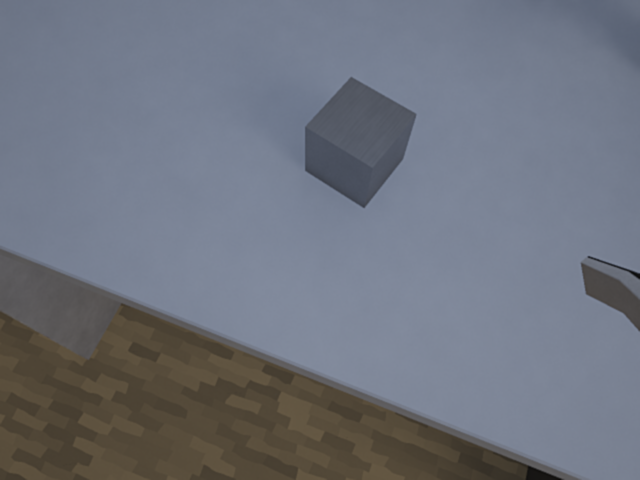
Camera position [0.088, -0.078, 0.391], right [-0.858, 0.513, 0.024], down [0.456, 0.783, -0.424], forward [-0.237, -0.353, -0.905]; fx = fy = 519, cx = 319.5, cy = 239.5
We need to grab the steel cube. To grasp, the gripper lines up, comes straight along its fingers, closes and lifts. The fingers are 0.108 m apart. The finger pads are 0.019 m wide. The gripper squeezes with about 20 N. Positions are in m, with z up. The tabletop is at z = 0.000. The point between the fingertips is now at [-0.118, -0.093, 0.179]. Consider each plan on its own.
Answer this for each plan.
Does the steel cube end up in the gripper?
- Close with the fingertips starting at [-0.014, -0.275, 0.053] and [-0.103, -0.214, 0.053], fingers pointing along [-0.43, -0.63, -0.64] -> No
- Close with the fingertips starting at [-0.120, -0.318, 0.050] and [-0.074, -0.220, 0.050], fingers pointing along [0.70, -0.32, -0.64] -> No
